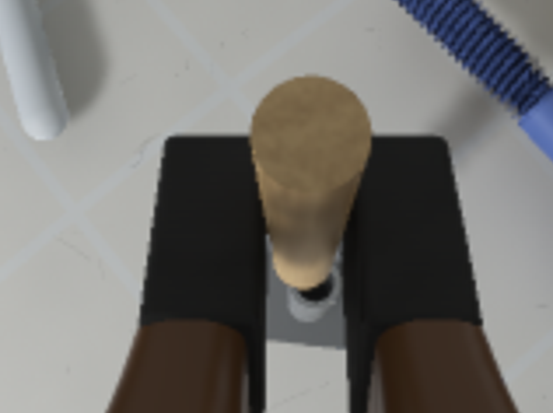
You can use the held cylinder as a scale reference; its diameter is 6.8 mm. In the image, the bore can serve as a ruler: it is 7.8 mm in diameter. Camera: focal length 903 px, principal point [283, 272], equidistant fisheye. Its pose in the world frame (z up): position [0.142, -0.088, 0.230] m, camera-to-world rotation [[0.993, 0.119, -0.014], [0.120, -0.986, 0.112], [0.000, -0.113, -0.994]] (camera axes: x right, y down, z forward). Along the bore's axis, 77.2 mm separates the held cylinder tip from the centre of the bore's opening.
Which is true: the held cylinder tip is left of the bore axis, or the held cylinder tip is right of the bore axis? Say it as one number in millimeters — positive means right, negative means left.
-4.1
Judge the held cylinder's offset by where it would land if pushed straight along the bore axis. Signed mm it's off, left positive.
4.1 mm
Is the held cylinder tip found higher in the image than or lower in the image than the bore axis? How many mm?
lower, 5.2 mm
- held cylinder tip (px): [303, 259]
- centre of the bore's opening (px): [315, 282]
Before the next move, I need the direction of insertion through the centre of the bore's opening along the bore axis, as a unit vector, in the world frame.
[0.00, 0.00, -1.00]
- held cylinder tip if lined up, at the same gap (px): [338, 215]
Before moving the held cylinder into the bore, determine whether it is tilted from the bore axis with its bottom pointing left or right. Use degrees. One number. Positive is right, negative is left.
1
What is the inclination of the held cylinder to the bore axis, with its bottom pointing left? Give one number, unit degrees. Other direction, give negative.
-1
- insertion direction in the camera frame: [0.00, 0.11, 0.99]
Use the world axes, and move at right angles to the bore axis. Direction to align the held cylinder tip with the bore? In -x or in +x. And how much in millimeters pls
+x, 3.4 mm
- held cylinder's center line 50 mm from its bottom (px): [309, 155]
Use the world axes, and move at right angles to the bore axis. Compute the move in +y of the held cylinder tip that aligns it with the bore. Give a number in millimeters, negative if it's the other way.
5.6
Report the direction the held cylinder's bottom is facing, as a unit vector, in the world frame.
[0.01, 0.00, -1.00]
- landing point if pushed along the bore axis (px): [294, 308]
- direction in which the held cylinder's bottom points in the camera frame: [0.01, 0.11, 0.99]
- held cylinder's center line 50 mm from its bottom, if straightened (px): [321, 155]
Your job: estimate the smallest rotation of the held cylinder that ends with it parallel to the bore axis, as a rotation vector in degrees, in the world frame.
[0, 1, 0]
